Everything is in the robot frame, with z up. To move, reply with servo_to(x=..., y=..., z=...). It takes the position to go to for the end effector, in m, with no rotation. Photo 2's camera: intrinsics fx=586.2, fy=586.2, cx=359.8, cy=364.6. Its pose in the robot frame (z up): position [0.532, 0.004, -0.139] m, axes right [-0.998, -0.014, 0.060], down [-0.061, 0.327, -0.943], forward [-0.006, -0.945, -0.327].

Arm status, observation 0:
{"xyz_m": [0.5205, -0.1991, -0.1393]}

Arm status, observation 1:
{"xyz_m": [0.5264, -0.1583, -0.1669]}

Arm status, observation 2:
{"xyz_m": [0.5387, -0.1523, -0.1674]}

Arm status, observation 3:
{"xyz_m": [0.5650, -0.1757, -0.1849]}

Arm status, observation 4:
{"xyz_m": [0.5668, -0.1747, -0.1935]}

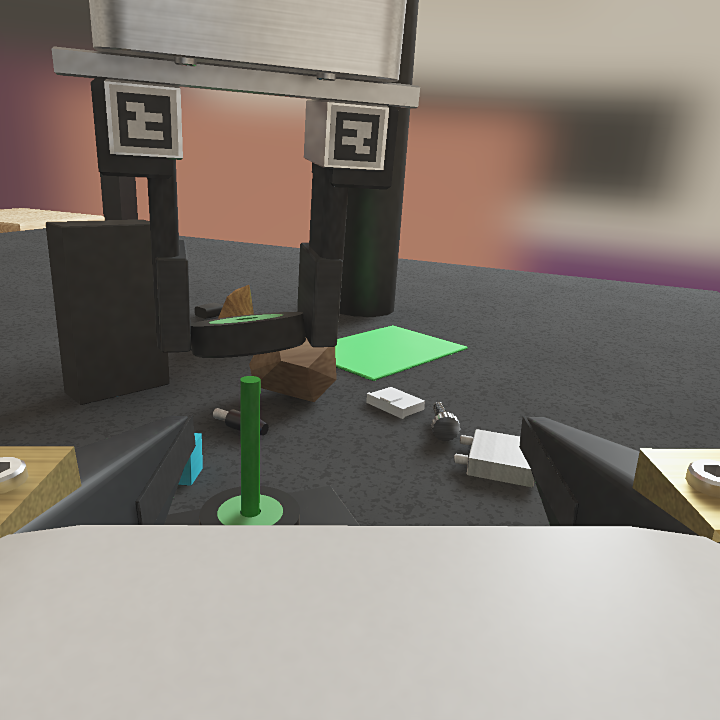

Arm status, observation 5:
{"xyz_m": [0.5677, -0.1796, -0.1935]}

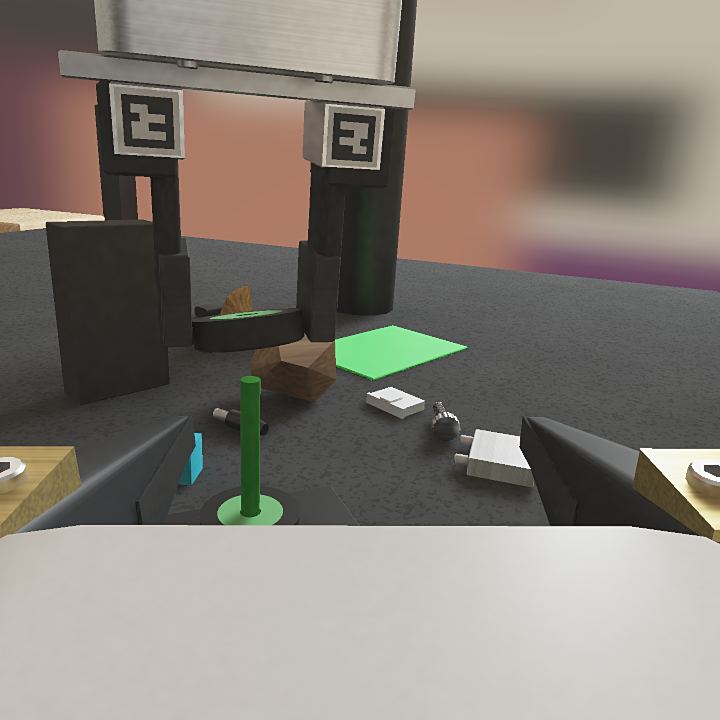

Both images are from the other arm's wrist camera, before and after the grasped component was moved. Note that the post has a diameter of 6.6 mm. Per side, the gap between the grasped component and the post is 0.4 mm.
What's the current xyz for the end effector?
[0.5677, -0.1796, -0.1935]
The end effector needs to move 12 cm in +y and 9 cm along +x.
servo_to(x=0.6577, y=-0.0596, z=-0.1935)
